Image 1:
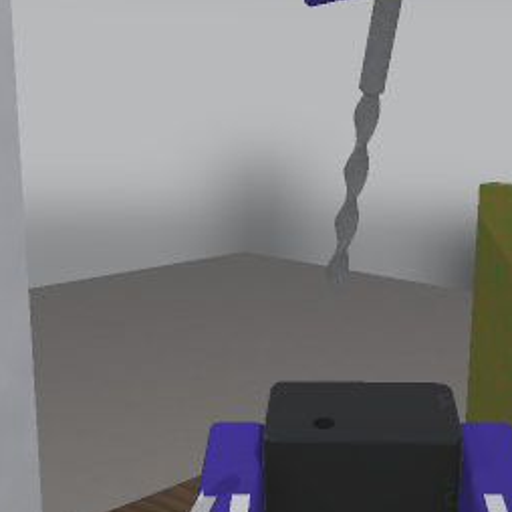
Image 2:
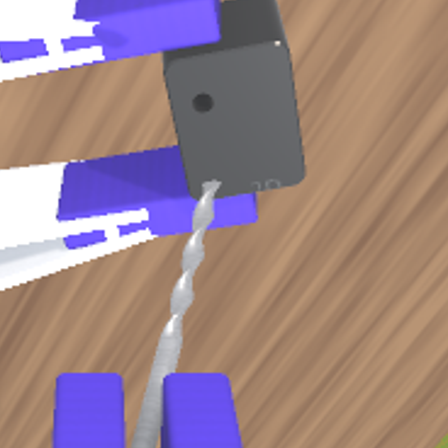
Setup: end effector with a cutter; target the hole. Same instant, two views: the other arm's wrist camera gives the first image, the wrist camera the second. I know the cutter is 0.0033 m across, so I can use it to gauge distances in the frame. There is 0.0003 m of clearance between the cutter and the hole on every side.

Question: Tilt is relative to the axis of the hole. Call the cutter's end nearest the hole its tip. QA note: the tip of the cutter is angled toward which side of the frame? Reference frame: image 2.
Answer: Right
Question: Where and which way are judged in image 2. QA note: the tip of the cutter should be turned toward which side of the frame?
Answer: Left
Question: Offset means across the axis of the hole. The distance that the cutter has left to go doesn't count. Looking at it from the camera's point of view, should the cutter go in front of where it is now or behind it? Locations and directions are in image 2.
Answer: front
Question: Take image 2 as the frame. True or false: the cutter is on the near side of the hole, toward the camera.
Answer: False
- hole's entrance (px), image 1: (323, 423)
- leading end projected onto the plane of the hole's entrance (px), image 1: (332, 424)
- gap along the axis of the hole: 22.6 mm
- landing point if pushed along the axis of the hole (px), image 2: (202, 110)
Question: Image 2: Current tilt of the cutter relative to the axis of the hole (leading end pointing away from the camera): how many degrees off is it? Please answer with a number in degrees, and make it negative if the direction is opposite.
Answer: -10
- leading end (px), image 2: (211, 184)
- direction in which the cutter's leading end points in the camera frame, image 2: [0.23, -0.76, 0.60]
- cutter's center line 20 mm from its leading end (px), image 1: (355, 171)
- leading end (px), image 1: (333, 289)
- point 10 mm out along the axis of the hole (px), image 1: (323, 365)
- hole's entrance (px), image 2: (202, 103)
